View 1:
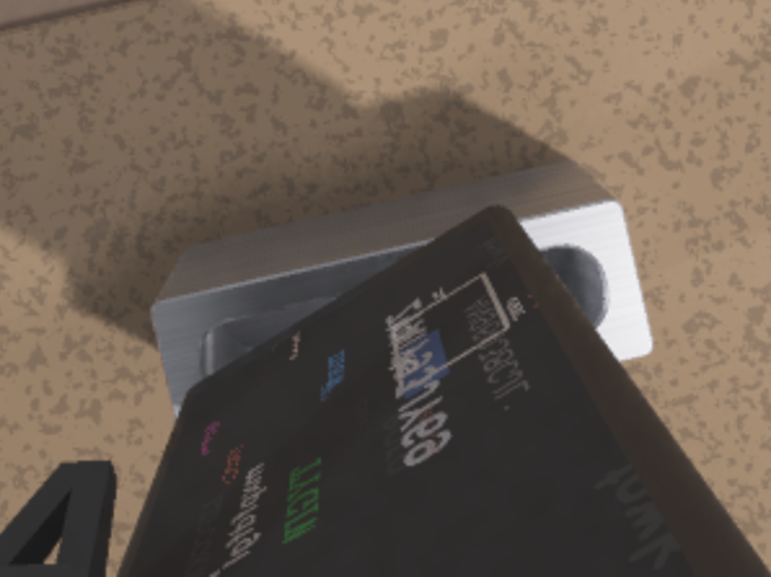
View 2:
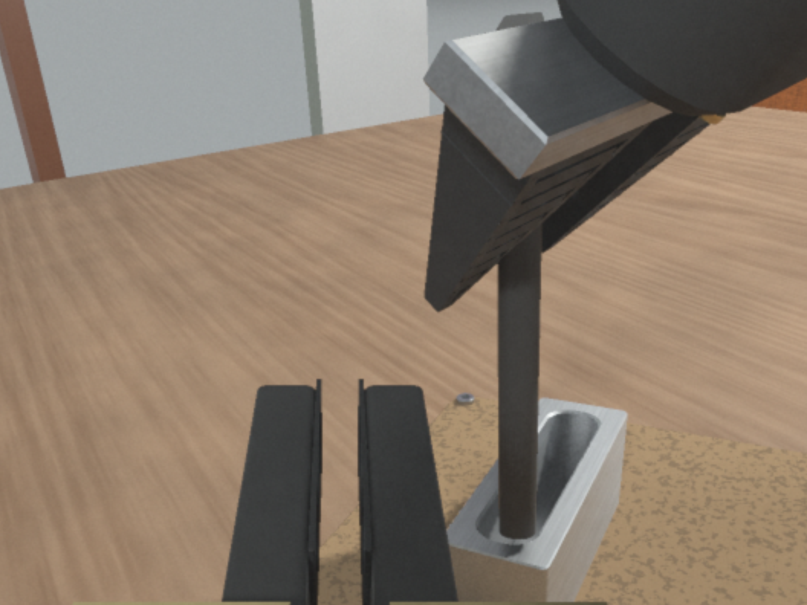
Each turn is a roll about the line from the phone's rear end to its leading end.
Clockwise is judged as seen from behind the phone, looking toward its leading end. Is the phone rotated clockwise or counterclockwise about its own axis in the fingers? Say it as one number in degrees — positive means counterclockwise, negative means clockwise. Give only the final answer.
+29
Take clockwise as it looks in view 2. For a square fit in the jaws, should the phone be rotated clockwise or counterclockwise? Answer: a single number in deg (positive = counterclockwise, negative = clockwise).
-29
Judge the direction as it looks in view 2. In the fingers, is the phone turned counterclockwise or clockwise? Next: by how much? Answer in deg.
Counterclockwise, 29°
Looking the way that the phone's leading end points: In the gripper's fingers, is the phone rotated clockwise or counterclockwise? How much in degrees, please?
Counterclockwise, 29°
